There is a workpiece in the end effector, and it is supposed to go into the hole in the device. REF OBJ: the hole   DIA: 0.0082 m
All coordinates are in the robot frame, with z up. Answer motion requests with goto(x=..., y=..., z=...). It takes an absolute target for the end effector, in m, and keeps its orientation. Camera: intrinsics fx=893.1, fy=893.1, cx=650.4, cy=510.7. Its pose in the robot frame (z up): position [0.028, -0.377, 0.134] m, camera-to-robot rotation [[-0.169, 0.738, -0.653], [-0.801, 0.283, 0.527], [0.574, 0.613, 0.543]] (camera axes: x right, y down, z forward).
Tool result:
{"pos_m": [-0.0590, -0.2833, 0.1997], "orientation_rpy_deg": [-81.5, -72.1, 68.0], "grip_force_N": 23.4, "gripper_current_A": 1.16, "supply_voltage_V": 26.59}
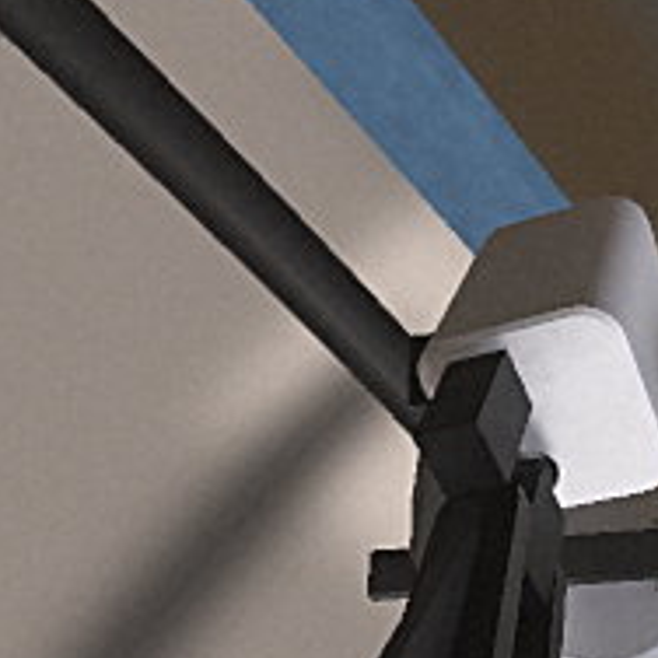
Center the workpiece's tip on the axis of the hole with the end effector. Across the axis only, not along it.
goto(x=-0.0590, y=-0.2832, z=0.1997)
